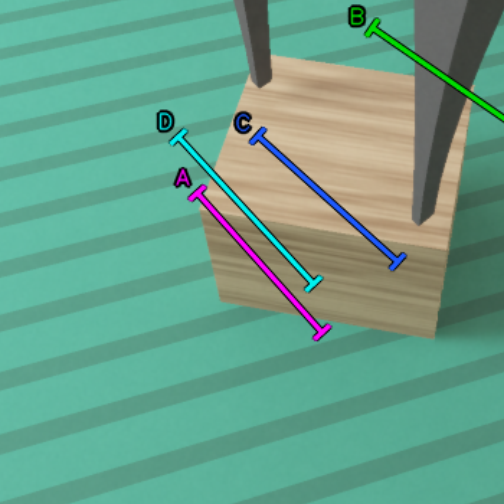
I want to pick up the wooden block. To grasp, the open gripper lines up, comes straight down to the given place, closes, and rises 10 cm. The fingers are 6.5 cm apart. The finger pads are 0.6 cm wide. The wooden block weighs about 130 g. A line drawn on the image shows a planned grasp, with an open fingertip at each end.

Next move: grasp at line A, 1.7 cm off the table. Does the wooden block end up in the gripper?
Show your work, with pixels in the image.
Open fingertips: [197, 193] and [322, 332]
Way in: clear.
The fingers overlap it by 3.3 cm from their tips.
They meet a corner or a slope.
That's too steep for friction to hold.
Answer: No
